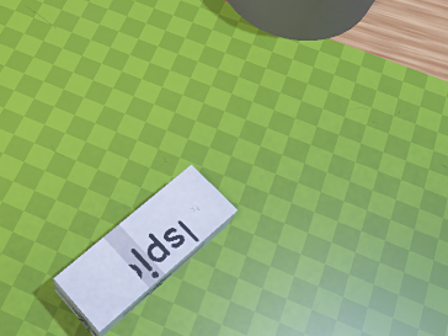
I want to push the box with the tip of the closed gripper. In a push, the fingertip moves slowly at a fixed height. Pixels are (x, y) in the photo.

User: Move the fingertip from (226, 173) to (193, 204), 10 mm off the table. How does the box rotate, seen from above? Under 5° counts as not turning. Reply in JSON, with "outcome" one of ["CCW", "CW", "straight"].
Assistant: {"outcome": "straight"}
